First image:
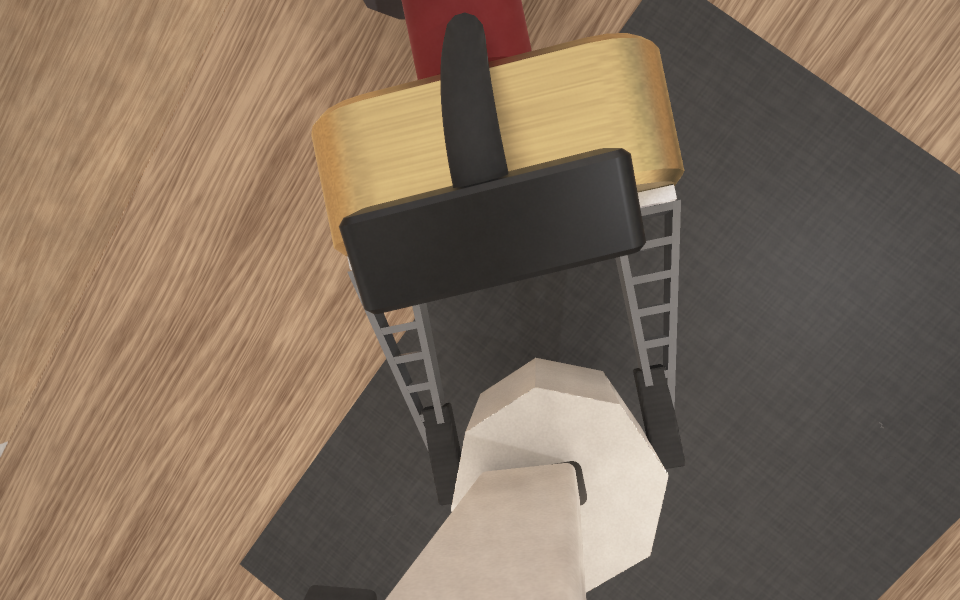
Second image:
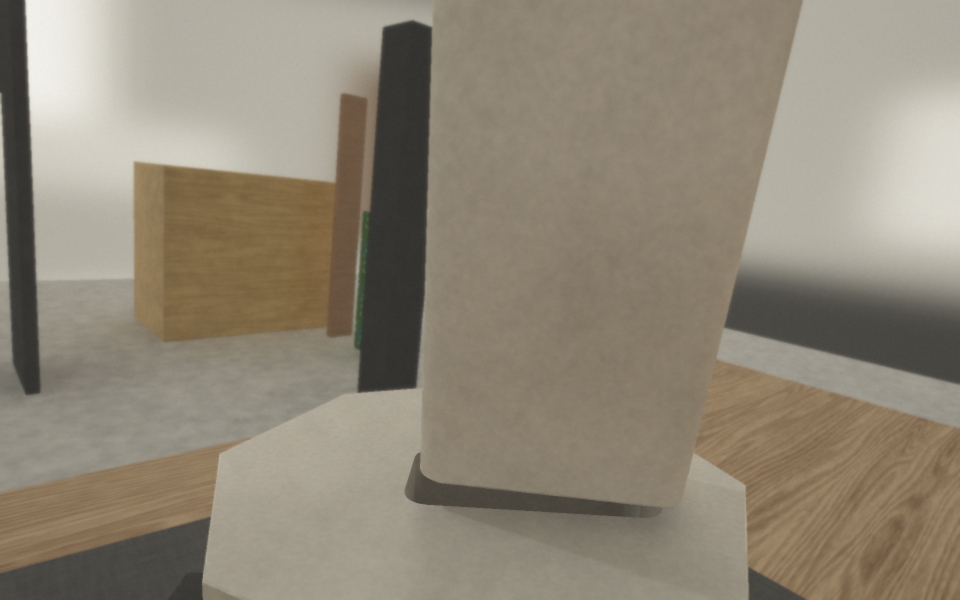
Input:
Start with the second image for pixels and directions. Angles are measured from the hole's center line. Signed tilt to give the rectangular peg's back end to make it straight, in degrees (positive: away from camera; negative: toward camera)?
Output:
+11°
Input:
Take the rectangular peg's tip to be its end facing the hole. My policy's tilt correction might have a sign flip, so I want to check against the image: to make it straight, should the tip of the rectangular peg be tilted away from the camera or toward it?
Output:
The tip should be tilted toward the camera.
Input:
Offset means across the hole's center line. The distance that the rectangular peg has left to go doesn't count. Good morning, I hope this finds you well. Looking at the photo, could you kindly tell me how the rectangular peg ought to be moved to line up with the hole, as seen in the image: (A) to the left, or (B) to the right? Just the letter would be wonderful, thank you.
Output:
A
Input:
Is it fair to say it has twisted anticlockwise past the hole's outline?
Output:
No
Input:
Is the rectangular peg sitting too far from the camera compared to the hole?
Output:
No
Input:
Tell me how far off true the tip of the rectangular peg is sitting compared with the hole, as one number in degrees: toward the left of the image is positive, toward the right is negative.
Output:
2°
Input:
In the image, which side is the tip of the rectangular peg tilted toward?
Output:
Left
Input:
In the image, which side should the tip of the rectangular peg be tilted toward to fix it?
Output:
Right
